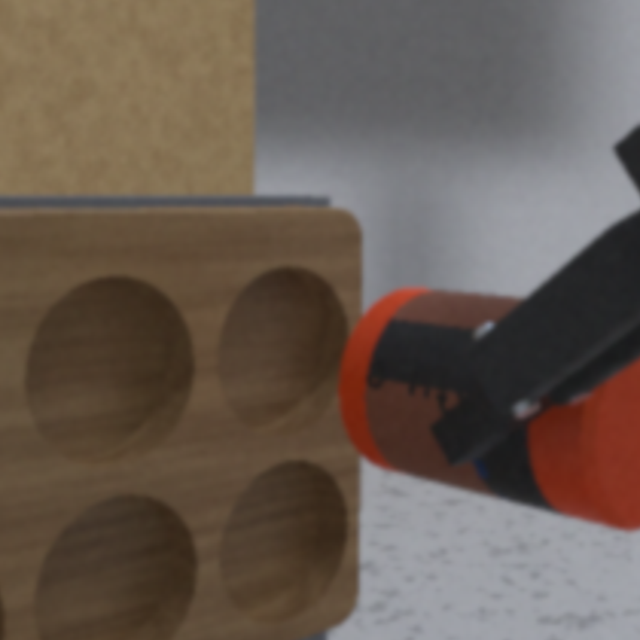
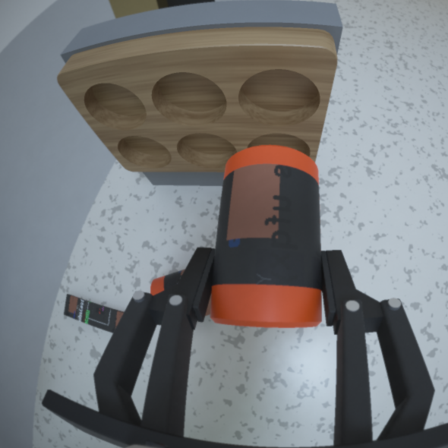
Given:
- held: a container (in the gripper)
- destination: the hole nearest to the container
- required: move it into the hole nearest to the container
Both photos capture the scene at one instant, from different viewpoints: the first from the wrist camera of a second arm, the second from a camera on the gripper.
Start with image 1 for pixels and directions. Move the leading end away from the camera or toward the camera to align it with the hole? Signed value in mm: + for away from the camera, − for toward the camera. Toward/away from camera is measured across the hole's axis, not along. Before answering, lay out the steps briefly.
Image 1: leading end at (401, 378), hole at (287, 351)
Image 2: leading end at (271, 169), hole at (279, 100)
Let g be the gap along the axis, d the offset away from image 1's camera, and s the offset downward in image 1
s ≈ 1.7 mm
In image 1 it looks 28.3 mm out along the axis: 0.65 g + 0.76 d = 28.3
In image 2 it looks -2.1 mm across the axis (right is positive): 0.98 d - 0.21 s = -2.1
Solving: g = 45.6 mm, d = -1.8 mm
So: 1.8
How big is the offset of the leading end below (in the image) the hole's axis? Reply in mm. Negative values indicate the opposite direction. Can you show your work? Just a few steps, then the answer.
Leading end at (401, 378), hole at (287, 351)
Gap along the axis ≈ 45.6 mm
Pushed straight in, it lands at (281, 357)
Its miss has a component of 6.2 px down in the image
Scale that way ≈ 3.69 px/mm
Offset = 6.2 / 3.69 = 1.7 mm
So: 1.7
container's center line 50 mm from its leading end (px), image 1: (569, 407)
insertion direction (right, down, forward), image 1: [-0.69, -0.12, 0.71]
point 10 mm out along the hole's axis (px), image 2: (278, 113)
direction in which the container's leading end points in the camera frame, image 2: [0.01, -0.91, 0.42]
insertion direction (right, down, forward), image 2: [0.01, -0.91, 0.41]
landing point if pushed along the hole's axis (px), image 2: (275, 102)
